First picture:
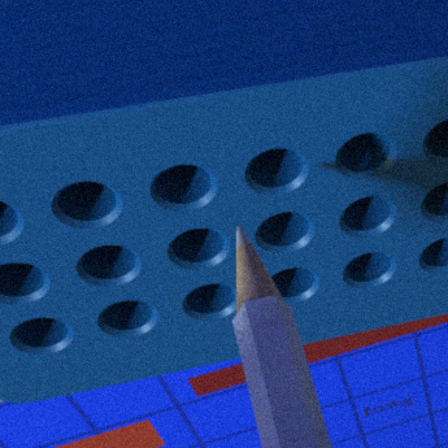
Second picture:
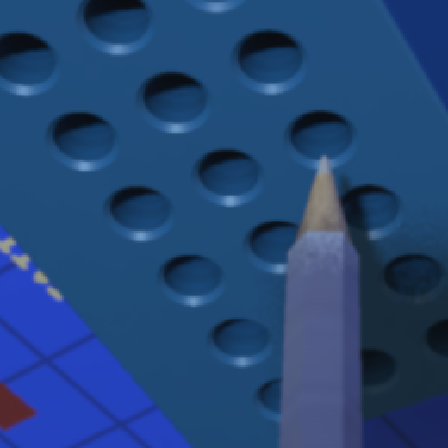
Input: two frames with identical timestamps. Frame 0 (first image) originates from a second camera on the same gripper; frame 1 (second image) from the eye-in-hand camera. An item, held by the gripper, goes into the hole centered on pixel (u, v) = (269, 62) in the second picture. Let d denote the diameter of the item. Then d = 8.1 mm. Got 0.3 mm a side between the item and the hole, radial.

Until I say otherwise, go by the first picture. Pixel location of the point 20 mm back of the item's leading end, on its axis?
(268, 337)
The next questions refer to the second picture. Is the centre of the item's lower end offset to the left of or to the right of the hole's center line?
right
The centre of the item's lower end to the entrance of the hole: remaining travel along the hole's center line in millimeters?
15 mm
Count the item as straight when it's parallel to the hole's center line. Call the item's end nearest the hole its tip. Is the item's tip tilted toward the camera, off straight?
Yes.
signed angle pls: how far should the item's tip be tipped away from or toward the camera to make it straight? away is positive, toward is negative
+3°
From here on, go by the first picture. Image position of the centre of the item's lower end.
(239, 227)
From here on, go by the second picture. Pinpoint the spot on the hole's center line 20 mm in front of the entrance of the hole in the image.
(261, 159)
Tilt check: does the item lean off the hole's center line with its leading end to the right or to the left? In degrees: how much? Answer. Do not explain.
0°
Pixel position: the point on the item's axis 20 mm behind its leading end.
(323, 279)
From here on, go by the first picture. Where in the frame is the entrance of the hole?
(184, 188)
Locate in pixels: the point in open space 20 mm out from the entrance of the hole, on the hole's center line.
(199, 285)
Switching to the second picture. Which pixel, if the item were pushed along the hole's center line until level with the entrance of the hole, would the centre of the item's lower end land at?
(326, 87)
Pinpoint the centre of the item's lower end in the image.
(324, 158)
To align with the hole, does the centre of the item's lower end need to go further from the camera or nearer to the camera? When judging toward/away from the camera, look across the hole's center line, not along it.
nearer
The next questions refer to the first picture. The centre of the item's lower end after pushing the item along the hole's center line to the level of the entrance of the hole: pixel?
(225, 159)
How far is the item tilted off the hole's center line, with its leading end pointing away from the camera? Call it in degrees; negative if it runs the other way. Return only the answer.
-1
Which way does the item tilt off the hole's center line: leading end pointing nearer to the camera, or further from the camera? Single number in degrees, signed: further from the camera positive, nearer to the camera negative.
-1
